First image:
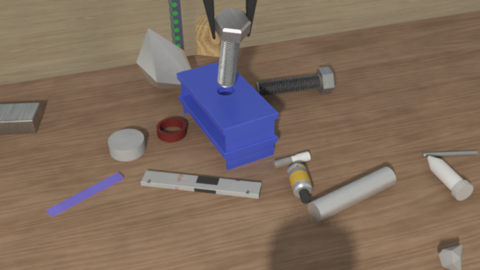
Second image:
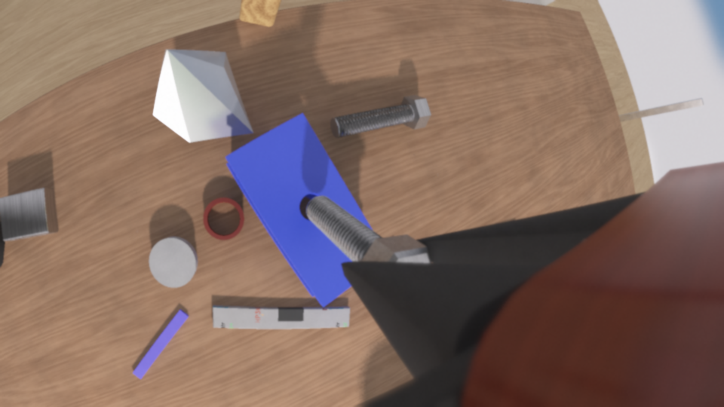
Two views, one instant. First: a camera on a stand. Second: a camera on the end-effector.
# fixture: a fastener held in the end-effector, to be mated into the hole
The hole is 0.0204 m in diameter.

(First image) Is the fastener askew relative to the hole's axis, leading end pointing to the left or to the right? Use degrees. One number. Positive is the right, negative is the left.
-5

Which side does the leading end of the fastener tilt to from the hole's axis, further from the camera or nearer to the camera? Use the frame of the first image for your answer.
further

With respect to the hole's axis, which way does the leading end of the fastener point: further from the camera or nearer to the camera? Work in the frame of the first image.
further
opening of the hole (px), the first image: (225, 90)
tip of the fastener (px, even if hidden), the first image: (225, 81)
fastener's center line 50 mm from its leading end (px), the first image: (229, 52)
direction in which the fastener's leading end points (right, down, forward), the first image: [-0.09, 0.53, 0.84]
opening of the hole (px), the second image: (313, 207)
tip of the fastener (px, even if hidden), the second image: (319, 208)
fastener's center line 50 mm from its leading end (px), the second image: (353, 238)
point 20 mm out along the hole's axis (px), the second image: (320, 206)
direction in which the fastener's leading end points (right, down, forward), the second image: [-0.50, -0.32, 0.81]
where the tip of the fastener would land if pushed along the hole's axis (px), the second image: (314, 208)
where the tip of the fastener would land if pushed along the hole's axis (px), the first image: (226, 91)
